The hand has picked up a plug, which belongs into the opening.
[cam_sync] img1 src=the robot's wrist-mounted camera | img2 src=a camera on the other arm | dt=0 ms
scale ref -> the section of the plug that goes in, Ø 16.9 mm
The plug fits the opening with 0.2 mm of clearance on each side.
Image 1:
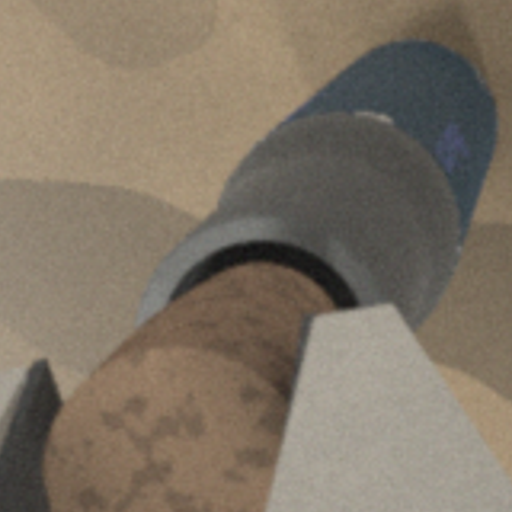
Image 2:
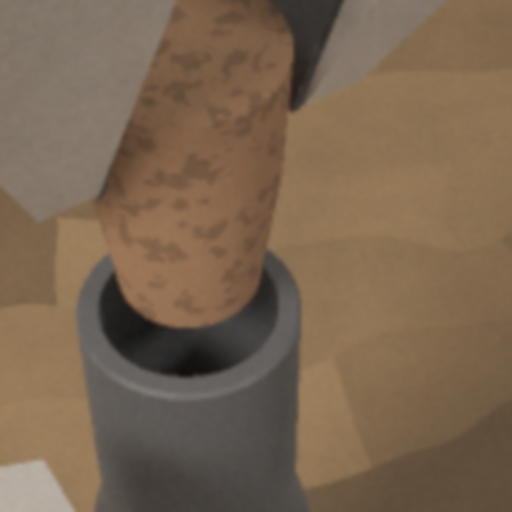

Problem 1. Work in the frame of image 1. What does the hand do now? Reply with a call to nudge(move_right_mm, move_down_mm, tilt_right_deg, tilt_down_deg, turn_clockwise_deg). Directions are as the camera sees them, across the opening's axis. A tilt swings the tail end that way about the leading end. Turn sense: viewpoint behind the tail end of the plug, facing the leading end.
nudge(-0.6, 1.0, 1, -3, 0)
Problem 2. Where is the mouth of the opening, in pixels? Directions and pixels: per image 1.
[263, 343]
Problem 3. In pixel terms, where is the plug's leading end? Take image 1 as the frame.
[262, 344]
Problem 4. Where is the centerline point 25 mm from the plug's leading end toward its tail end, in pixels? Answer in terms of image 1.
[190, 462]
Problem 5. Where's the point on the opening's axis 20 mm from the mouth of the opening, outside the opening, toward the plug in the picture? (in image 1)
[212, 418]
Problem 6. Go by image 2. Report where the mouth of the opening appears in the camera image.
[188, 304]
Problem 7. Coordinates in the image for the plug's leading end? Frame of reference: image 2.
[189, 269]
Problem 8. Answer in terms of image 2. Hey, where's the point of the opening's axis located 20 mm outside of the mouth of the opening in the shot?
[179, 154]
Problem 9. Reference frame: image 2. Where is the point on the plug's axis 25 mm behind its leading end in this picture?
[179, 75]
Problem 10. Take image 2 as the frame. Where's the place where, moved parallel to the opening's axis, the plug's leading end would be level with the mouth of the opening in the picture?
[190, 296]
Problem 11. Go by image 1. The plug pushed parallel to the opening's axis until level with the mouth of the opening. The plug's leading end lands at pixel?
[271, 332]
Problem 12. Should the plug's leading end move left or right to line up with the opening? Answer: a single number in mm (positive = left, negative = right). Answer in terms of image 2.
0
